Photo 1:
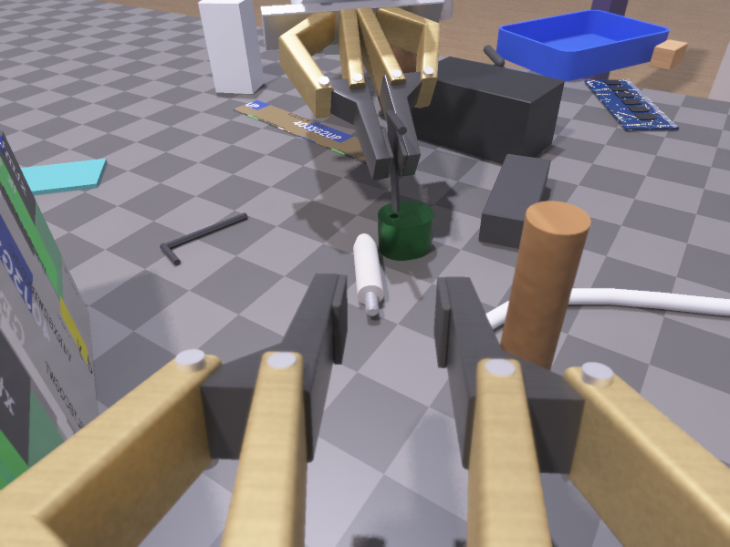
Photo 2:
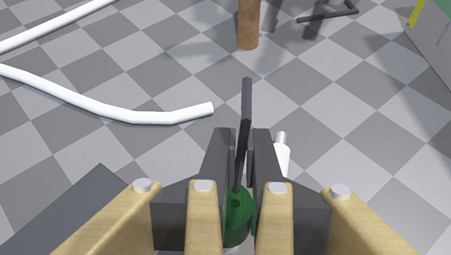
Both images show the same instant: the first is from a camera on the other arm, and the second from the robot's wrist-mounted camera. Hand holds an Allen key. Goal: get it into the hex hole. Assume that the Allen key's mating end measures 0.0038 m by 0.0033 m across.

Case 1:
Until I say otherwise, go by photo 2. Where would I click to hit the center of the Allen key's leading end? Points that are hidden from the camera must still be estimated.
(235,190)

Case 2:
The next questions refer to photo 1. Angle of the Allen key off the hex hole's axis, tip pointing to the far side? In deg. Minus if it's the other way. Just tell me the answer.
0.8

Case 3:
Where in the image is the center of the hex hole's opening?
(393,216)

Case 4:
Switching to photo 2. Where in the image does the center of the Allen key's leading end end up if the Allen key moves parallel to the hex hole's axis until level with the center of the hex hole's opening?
(235,196)

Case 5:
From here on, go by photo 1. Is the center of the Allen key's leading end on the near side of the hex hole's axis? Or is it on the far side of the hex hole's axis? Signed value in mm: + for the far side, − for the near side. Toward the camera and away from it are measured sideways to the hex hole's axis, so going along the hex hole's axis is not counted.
-3.3

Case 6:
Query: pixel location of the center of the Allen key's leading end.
(396,210)

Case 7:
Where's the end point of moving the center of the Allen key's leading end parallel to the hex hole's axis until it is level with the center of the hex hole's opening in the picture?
(396,219)

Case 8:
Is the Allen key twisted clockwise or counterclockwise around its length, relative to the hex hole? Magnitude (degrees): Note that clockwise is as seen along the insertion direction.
Can't tell exactly from this view: somewhere between 21.0 degrees clockwise and 7.0 degrees counterclockwise. I'd look again from closer, or from another side.

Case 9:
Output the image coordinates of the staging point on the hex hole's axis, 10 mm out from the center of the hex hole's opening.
(394,197)

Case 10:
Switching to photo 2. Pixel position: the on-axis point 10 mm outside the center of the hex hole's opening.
(235,191)

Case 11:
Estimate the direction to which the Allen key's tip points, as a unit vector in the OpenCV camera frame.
[-0.04, 0.62, 0.78]

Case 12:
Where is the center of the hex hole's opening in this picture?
(235,203)

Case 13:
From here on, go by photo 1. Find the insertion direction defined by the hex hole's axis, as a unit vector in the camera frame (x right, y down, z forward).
[0.03, 0.78, 0.62]

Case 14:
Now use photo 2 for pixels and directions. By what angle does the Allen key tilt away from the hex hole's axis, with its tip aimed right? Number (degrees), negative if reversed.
-3.1

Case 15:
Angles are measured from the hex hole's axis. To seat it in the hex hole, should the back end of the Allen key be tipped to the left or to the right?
left
